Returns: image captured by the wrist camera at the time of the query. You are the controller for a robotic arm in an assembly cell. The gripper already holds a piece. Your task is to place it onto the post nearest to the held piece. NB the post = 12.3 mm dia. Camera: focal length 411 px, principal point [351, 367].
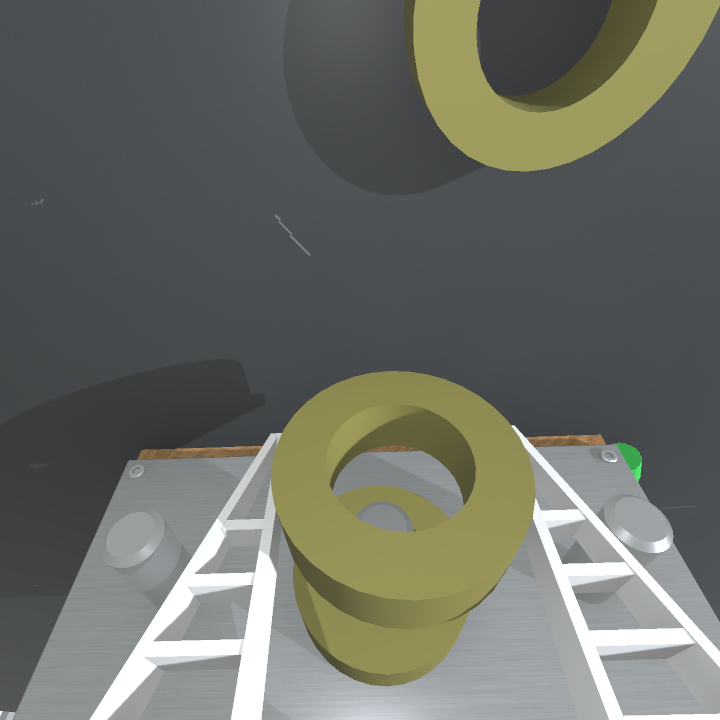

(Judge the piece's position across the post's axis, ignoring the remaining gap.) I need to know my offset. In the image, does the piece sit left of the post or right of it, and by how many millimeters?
Right of it, 2 mm
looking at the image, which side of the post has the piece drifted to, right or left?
right
